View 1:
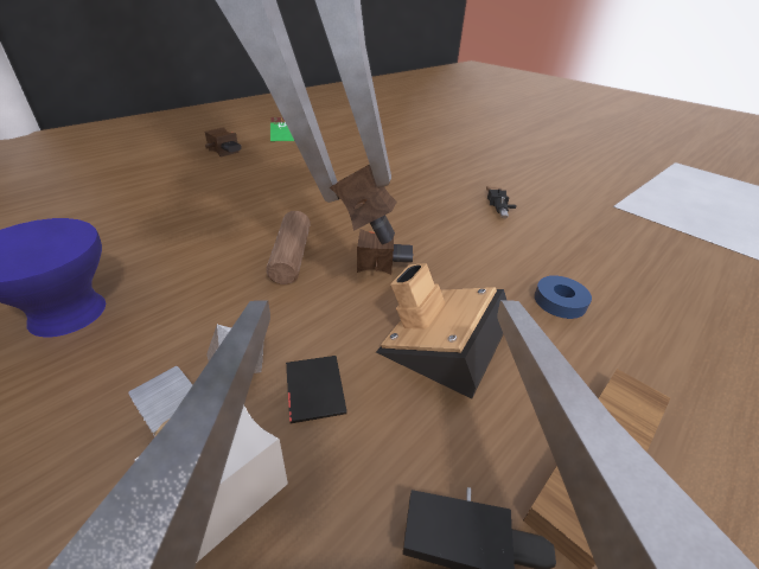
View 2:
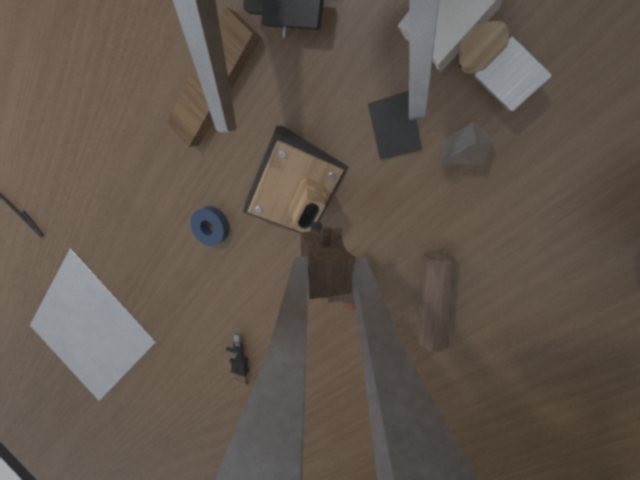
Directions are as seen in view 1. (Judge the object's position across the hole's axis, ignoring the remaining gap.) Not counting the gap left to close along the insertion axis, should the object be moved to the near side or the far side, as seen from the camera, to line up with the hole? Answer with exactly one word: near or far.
far
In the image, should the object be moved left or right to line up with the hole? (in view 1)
Right
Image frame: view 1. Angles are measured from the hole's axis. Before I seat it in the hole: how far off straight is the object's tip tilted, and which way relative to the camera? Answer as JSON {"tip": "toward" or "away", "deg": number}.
{"tip": "toward", "deg": 5.0}
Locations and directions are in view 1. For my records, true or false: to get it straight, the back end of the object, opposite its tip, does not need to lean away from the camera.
True
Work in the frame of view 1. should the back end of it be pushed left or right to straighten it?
right
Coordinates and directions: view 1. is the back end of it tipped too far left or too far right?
left
